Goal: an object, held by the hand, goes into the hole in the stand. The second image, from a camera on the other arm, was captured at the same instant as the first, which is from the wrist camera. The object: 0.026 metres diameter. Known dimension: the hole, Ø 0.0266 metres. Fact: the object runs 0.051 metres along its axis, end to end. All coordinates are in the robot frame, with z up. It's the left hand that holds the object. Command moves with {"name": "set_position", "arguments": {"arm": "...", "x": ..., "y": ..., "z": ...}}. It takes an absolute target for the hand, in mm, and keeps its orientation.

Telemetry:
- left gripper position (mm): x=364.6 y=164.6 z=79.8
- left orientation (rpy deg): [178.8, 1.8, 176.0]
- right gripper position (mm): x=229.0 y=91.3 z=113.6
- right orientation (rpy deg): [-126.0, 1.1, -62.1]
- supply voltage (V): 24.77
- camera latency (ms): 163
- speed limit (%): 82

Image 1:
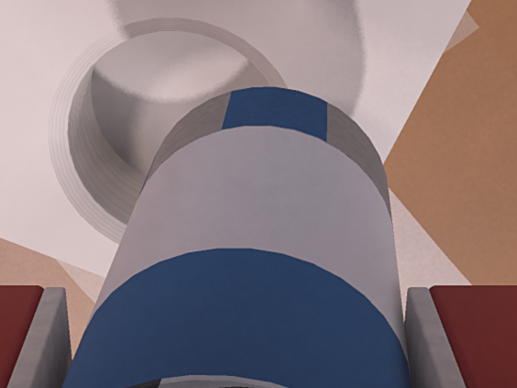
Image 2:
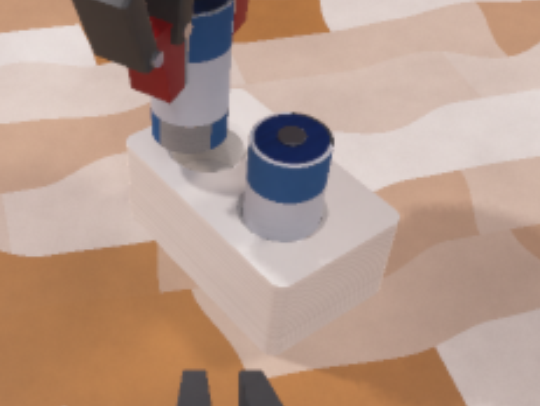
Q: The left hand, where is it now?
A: x=364.6 y=164.6 z=79.8
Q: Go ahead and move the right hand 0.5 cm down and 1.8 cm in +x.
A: {"name": "set_position", "arguments": {"arm": "right", "x": 247.0, "y": 91.3, "z": 108.6}}
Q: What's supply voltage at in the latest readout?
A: 24.77 V
